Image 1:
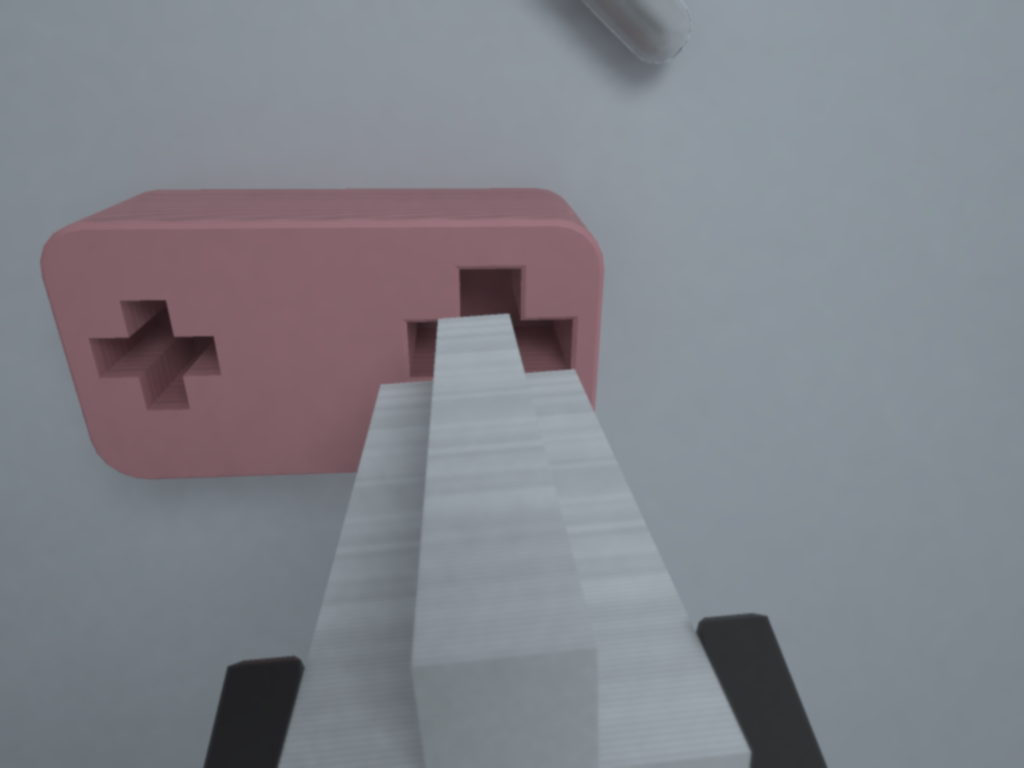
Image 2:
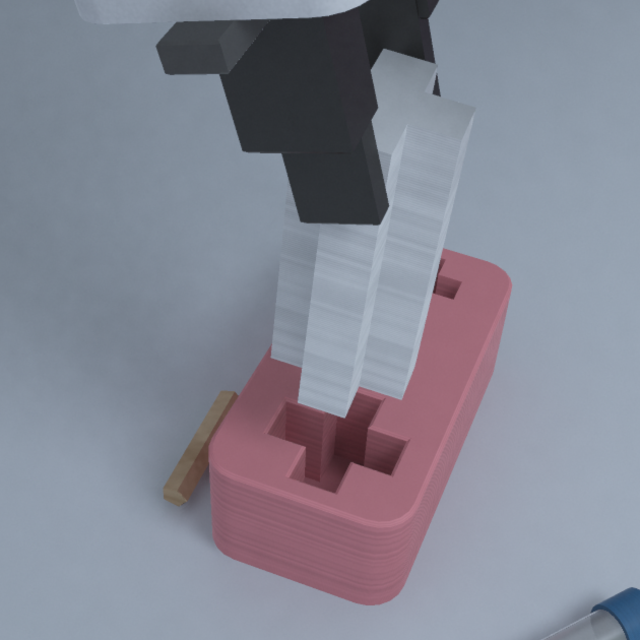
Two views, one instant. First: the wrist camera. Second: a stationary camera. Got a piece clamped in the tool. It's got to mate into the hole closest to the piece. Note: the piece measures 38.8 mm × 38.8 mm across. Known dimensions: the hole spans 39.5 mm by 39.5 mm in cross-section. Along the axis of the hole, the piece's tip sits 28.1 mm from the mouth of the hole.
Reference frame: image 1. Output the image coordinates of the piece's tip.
(480, 408)
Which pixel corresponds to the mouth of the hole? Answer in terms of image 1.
(491, 350)
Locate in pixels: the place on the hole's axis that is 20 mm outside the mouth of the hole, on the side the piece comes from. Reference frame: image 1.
(495, 385)
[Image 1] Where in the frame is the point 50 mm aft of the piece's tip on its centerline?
(493, 556)
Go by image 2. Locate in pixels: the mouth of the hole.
(337, 435)
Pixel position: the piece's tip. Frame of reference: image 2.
(343, 362)
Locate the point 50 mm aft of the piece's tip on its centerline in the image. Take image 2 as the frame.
(365, 229)
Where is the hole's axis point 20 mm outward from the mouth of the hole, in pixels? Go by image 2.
(341, 390)
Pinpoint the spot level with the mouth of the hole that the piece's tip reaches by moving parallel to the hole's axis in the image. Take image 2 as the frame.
(338, 426)
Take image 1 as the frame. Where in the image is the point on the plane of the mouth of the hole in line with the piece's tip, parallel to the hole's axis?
(477, 354)
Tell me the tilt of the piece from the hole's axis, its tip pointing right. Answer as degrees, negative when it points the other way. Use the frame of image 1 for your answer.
-1
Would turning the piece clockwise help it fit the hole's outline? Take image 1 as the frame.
Yes.
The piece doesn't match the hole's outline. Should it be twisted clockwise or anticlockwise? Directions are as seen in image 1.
clockwise
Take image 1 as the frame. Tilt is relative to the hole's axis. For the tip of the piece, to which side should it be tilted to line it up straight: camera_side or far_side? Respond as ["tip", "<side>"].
["tip", "camera_side"]
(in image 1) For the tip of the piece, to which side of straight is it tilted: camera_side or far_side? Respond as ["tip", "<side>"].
["tip", "far_side"]
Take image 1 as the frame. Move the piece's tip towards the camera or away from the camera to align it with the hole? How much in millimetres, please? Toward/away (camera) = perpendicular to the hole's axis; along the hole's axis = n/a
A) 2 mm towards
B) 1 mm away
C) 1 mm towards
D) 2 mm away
C
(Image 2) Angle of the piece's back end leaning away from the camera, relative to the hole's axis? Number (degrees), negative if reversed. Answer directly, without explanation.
-1
